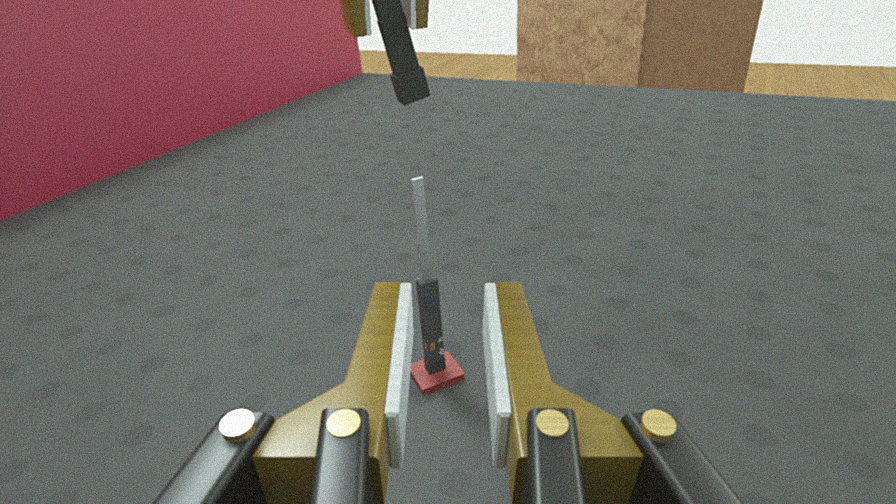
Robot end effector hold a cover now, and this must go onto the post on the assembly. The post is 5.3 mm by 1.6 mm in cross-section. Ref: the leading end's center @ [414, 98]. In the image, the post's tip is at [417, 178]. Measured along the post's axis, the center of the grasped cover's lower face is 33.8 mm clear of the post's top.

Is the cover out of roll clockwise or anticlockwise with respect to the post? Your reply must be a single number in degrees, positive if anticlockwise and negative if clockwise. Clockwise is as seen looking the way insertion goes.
-2
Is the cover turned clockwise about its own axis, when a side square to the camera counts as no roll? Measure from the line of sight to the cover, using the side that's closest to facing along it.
No
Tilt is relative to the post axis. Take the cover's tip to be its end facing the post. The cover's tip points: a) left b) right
b
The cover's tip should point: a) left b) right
a
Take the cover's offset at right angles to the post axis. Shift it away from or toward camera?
Toward
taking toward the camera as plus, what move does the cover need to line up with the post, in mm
+9.7 mm
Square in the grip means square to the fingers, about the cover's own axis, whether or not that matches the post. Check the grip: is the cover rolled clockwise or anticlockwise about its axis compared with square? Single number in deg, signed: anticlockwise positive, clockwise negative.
-2
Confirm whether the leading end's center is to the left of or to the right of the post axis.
Right
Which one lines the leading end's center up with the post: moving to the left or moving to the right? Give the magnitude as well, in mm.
2.1 mm left
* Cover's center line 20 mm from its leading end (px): [401, 53]
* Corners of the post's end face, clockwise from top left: [411, 179], [421, 176], [423, 177], [412, 180]
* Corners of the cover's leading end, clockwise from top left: [397, 101], [423, 90], [431, 95], [404, 106]
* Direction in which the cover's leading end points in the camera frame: [0.24, 0.78, 0.58]
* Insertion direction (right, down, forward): [0.06, 0.86, 0.51]
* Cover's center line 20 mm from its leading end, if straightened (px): [409, 50]
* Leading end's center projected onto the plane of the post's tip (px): [420, 170]
